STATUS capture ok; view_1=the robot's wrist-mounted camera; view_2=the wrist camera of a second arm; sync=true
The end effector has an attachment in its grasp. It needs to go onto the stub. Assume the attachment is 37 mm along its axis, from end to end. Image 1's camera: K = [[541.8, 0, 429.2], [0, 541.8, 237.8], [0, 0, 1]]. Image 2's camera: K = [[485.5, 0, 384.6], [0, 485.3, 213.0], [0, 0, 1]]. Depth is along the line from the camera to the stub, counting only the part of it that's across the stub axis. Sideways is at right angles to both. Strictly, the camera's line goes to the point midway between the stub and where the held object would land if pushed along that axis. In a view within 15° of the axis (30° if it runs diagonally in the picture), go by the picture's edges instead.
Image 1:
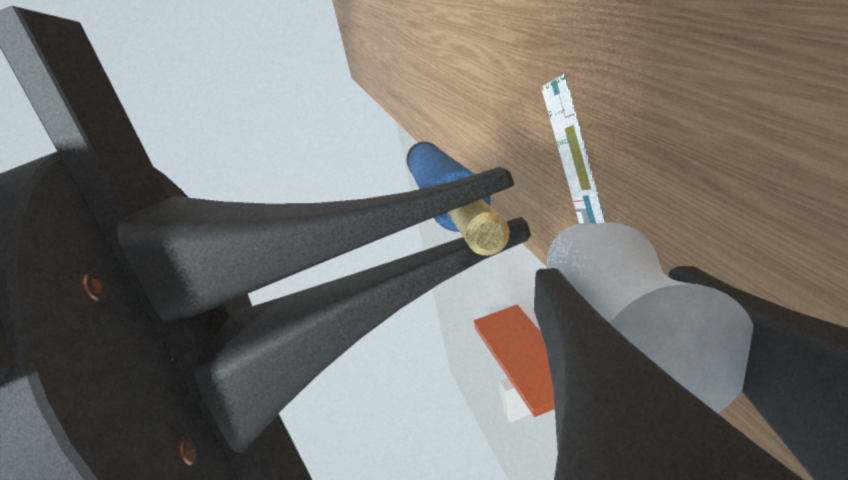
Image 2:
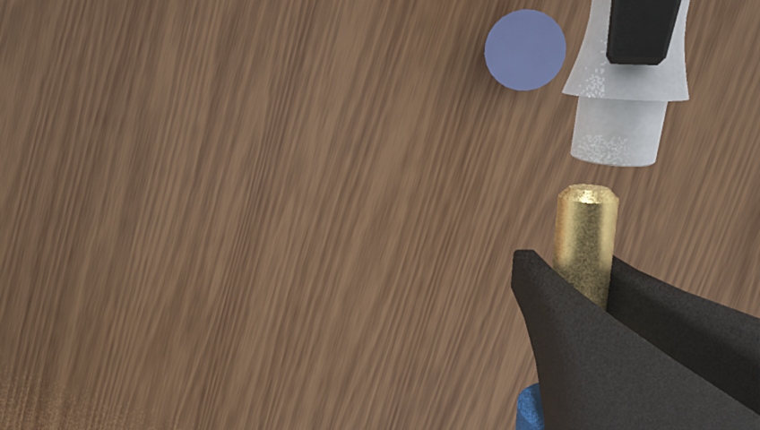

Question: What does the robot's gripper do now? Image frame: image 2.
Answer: Swing the attachment's rear end 3 degrees to the left and 4 degrees away from the viewer, pivoting on its leading end. Move the attachment 2.7 mm to the left and 16.9 mm toward the viewer. Then guide it straight on.
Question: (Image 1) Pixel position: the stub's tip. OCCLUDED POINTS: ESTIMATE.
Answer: (489,235)
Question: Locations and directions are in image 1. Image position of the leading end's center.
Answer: (583,257)
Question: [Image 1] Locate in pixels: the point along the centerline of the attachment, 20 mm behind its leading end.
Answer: (623,302)
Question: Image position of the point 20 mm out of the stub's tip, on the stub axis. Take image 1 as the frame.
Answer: (516,268)
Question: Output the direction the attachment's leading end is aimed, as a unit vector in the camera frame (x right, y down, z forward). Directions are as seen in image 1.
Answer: [-0.02, -0.29, 0.96]
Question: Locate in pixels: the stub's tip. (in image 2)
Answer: (589,187)
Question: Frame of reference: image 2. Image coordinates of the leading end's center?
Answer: (611,158)
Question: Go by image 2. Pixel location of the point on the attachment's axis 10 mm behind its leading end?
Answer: (622,97)
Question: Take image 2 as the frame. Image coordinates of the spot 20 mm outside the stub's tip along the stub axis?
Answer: (604,37)
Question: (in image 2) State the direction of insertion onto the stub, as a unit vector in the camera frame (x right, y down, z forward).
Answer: [0.00, 0.97, 0.24]
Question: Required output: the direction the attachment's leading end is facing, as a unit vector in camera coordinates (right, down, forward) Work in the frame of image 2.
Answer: [-0.02, 0.95, 0.32]
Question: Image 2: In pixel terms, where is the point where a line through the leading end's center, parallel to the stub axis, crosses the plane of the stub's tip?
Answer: (609,171)
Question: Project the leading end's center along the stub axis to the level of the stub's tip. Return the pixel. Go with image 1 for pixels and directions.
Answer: (578,254)
